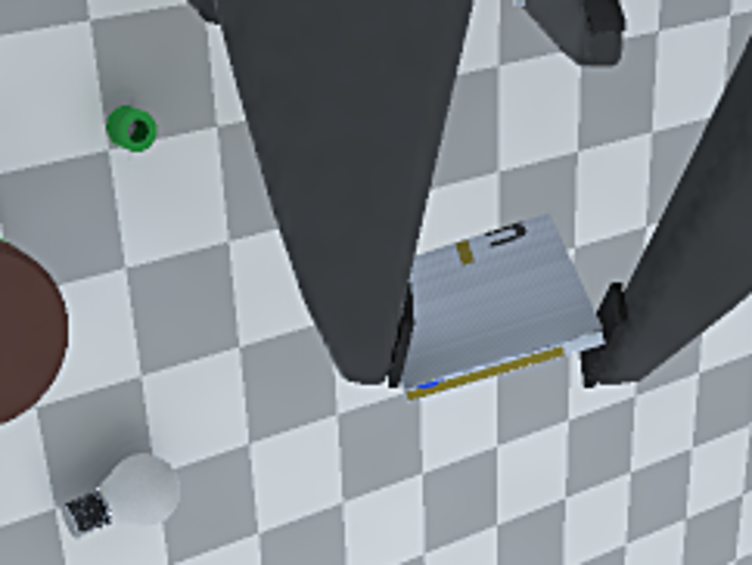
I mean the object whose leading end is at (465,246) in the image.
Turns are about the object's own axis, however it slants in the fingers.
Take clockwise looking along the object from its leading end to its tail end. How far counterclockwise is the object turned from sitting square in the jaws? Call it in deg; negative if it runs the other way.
-20
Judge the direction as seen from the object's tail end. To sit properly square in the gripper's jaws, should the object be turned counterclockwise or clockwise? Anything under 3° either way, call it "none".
Clockwise
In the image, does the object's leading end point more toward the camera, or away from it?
Away
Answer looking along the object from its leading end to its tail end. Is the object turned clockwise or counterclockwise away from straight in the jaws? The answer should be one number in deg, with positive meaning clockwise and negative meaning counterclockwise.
20
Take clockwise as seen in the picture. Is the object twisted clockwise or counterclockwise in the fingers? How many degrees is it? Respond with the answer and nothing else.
Counterclockwise, 20°
